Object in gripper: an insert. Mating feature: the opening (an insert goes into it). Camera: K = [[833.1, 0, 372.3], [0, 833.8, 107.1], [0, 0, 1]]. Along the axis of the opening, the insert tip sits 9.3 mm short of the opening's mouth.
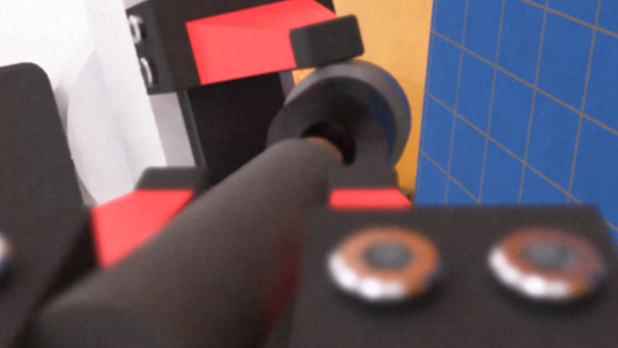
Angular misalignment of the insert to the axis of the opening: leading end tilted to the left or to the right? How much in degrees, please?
left, 3 degrees

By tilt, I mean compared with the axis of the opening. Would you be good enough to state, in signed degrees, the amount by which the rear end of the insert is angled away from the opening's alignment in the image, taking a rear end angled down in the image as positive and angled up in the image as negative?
-5°

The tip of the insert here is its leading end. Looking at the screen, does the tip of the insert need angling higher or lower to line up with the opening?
Higher

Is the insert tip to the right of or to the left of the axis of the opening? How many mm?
right, 0.2 mm
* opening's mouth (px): [326, 150]
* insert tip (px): [314, 167]
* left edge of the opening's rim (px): [297, 149]
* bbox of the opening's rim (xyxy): [297, 122, 355, 179]
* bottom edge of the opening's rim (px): [326, 179]
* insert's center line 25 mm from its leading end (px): [276, 211]
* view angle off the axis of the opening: 17 degrees
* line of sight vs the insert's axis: 13 degrees
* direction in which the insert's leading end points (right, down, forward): [0.08, -0.10, 0.99]
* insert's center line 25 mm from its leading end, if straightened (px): [265, 232]
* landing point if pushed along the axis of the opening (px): [327, 150]
